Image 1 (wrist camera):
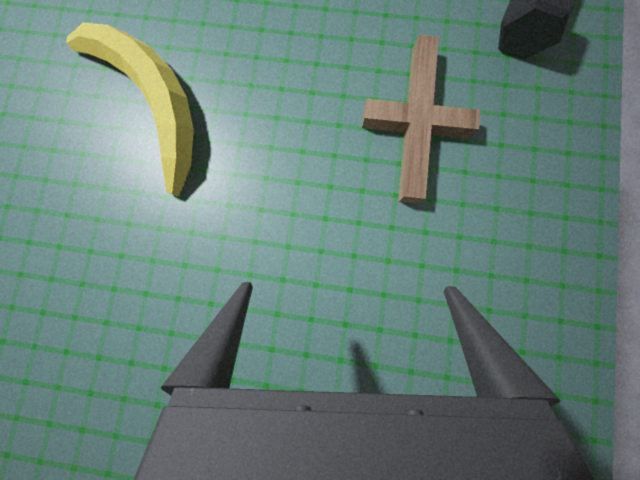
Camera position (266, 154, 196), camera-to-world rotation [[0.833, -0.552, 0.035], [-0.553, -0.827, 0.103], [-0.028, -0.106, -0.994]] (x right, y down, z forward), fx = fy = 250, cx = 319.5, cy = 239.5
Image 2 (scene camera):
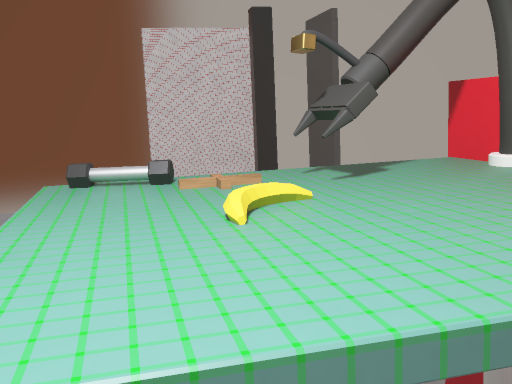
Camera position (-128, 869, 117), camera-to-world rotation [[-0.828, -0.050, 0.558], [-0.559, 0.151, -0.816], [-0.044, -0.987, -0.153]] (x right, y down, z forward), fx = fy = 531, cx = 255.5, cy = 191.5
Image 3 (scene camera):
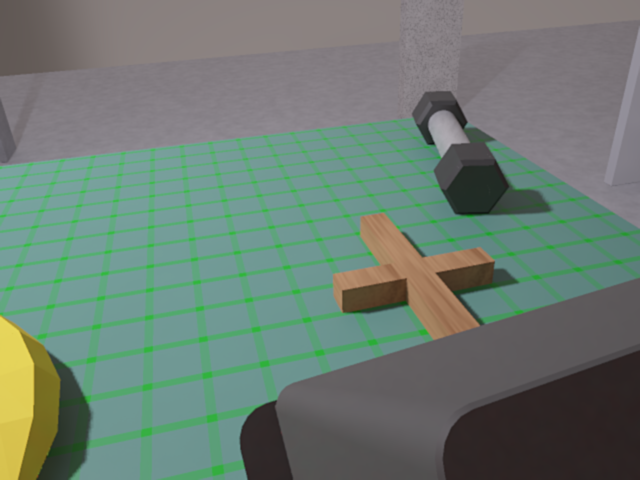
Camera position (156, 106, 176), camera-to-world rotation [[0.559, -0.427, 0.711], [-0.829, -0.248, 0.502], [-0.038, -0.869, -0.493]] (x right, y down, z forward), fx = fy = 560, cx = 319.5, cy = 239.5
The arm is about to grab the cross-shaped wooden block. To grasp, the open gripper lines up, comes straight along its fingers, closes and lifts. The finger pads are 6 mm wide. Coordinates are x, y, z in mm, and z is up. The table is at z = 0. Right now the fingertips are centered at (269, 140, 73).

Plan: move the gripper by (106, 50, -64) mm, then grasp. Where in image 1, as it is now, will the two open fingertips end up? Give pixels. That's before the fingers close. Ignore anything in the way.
(357, 149) and (478, 150)

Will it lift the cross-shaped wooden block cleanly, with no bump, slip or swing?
Yes.

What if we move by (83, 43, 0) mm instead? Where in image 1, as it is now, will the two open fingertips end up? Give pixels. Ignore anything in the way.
(343, 126) and (526, 127)

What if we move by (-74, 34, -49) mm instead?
(156, 298) and (291, 301)

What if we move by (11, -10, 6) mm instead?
(279, 290) and (483, 295)

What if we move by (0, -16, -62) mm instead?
(288, 297) and (417, 299)

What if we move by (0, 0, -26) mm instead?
(265, 281) and (423, 285)

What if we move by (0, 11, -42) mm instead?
(262, 265) and (403, 268)
